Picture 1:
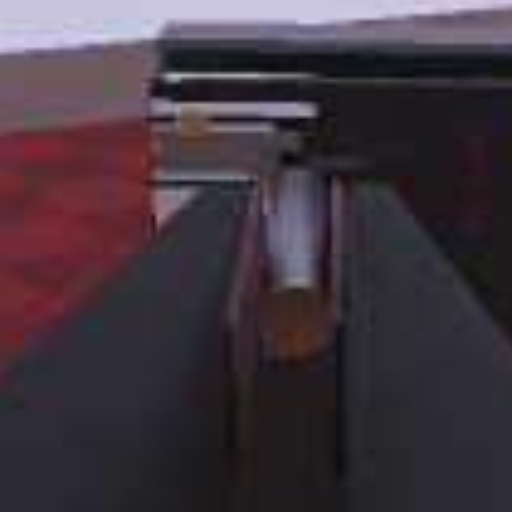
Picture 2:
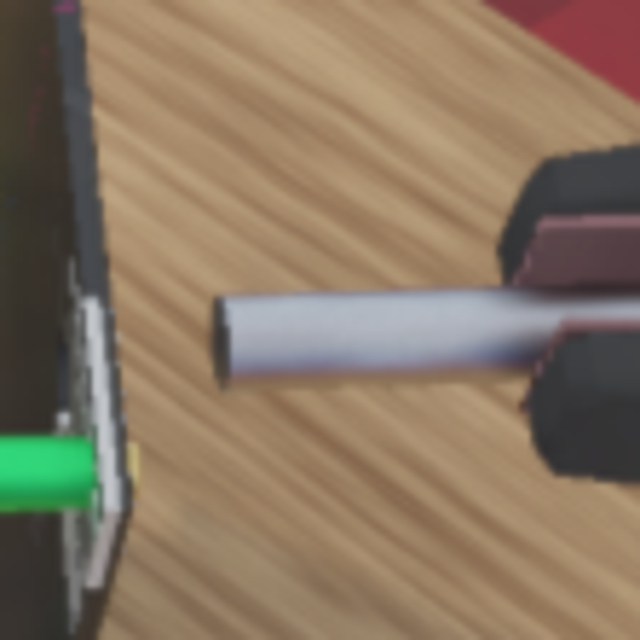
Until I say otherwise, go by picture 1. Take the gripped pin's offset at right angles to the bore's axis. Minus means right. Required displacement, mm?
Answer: 1.6 mm
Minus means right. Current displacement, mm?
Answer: -1.6 mm
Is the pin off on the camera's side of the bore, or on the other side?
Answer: the camera's side
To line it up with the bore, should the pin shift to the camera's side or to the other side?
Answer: the other side
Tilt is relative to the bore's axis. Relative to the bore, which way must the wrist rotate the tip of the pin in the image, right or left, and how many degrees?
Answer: Right, 2 degrees
